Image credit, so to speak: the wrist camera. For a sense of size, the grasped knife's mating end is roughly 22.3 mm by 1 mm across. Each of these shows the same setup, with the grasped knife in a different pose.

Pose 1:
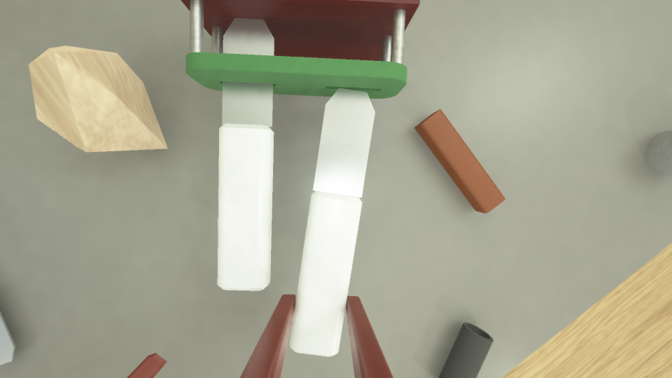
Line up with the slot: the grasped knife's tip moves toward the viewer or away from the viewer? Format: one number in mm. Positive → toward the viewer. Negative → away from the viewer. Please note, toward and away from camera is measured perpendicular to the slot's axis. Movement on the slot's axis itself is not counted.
-2.5
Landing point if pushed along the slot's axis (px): (353, 87)
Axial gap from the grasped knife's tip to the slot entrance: 1.4 mm

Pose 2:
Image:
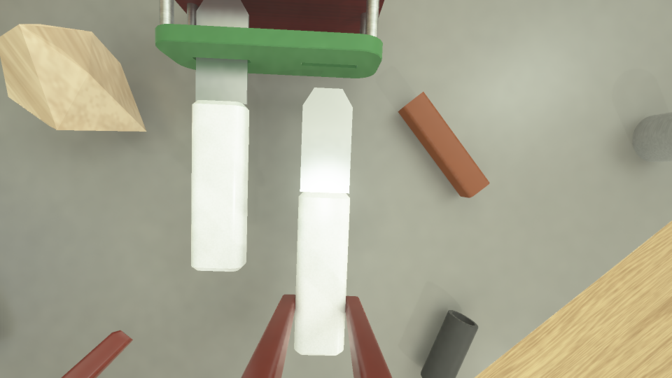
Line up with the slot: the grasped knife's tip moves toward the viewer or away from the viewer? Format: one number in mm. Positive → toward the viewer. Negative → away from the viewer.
0.0
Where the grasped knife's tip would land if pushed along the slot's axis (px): (329, 65)
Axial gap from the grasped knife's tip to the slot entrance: 9.9 mm
